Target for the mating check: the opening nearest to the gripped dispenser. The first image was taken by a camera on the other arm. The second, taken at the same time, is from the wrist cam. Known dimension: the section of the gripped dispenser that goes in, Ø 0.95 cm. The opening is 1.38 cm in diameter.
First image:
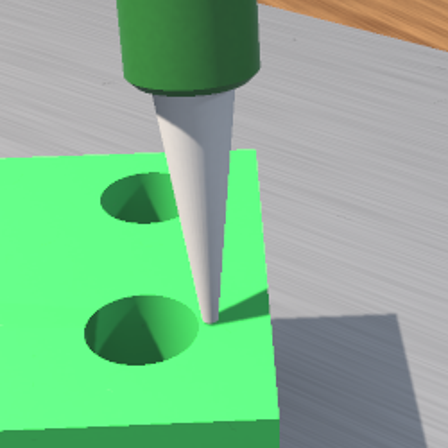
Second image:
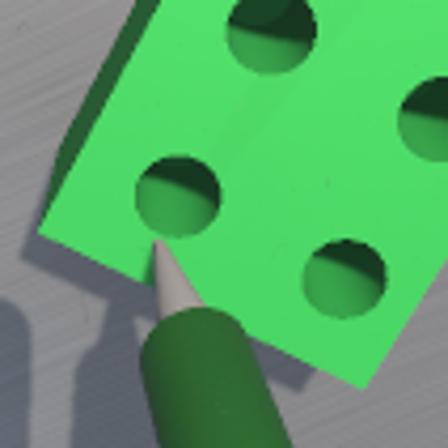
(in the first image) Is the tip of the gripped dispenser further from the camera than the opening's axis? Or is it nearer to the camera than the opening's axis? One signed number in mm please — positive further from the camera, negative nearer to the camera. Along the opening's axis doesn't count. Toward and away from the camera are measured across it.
0

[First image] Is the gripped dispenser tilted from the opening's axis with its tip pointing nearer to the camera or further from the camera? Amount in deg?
10 degrees nearer

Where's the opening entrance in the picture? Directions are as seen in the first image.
[141, 328]

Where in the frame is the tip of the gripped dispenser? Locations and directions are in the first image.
[210, 319]

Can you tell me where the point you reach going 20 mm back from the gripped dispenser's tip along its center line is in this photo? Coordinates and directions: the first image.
[198, 163]

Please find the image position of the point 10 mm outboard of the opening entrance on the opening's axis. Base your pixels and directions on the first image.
[135, 259]

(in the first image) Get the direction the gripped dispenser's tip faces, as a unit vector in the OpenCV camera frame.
[0.05, 0.90, 0.43]

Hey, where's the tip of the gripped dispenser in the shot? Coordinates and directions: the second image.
[158, 244]

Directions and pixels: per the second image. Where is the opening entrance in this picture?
[178, 197]

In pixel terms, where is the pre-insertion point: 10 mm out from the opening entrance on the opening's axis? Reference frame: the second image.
[179, 224]

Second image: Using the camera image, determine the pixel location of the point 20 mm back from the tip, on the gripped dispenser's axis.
[180, 312]

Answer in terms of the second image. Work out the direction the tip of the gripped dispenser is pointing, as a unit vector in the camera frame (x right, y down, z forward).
[-0.16, -0.29, 0.95]

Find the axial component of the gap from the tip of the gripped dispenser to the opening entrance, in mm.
0

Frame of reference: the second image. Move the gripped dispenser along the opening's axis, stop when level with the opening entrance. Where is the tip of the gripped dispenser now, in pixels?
[158, 243]

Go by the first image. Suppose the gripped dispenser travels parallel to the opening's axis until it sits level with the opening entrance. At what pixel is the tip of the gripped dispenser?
[210, 321]

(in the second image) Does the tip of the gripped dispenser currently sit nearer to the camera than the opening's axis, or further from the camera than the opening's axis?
Further

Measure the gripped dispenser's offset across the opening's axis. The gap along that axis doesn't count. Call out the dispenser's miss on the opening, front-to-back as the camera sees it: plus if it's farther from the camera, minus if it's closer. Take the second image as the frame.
+8 mm

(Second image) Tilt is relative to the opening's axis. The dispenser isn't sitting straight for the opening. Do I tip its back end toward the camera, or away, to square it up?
Toward

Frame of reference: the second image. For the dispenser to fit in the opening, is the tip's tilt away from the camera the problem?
No
